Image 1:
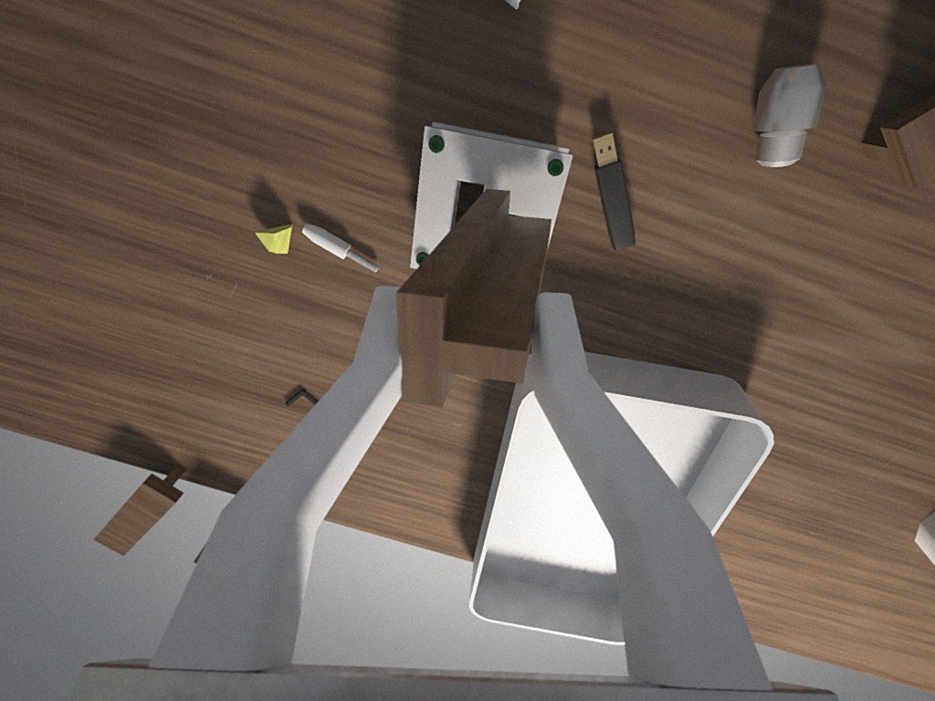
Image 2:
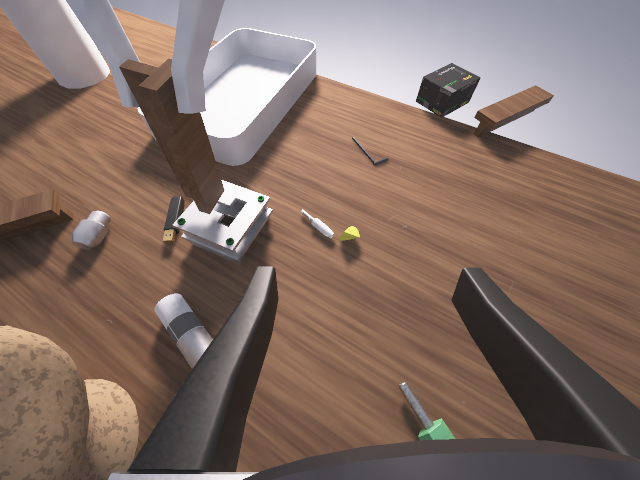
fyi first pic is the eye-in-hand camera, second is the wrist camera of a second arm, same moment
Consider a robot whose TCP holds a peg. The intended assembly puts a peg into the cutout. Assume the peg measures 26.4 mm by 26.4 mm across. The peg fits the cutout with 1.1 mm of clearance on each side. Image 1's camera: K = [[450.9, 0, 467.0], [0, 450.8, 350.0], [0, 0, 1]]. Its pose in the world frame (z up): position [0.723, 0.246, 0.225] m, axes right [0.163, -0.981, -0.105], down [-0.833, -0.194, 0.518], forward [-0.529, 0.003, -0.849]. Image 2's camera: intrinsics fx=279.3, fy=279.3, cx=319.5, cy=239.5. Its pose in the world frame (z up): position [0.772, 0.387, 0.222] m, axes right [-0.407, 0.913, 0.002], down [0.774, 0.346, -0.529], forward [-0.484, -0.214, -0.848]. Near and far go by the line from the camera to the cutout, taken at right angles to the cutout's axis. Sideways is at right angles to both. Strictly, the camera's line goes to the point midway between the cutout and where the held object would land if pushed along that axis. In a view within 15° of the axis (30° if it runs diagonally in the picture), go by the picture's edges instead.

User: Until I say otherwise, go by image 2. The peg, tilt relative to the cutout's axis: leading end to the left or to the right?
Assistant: left
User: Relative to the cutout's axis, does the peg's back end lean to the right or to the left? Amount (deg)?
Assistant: right, 3.4 degrees
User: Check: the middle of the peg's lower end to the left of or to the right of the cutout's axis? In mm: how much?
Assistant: left, 11 mm
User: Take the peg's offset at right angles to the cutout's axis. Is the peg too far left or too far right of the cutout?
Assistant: left
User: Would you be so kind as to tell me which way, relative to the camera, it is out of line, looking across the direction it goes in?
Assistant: Away from the camera
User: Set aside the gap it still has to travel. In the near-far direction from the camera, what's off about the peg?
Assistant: It's too far from the camera.
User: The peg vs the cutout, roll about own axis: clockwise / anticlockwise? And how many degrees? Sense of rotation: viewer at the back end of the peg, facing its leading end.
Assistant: anticlockwise, 7.7 degrees
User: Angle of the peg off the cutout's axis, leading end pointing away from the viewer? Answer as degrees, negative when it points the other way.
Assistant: 4.8
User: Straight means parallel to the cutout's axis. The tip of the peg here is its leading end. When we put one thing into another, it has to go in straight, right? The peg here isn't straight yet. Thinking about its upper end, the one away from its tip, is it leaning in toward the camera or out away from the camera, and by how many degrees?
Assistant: In toward the camera, 4.8 degrees.
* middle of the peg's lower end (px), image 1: (517, 225)
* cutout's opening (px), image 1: (484, 220)
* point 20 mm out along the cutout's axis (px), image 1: (480, 235)
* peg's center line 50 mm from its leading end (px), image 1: (499, 268)
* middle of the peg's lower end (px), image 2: (202, 197)
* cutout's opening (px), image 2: (223, 208)
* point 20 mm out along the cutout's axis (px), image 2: (216, 193)
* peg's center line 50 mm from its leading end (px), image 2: (182, 151)
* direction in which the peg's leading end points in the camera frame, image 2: [-0.09, 0.49, 0.87]
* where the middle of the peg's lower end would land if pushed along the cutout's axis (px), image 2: (207, 207)
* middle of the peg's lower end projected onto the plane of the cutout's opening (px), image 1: (517, 217)
